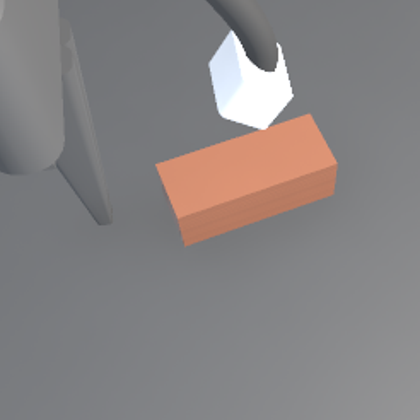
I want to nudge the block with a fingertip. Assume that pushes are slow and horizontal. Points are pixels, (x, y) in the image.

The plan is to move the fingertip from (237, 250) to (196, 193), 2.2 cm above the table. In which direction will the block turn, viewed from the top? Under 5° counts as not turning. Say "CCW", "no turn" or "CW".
CW
